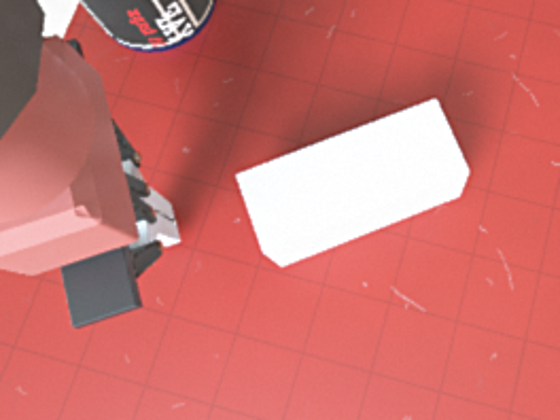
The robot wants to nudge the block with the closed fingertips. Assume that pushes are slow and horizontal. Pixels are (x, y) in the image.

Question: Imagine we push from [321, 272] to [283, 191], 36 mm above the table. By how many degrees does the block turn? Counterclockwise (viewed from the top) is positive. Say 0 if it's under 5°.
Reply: -33

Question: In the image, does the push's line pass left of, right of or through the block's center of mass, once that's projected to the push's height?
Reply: Left of it

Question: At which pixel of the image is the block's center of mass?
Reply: [355, 186]

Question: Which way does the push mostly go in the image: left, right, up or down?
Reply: up
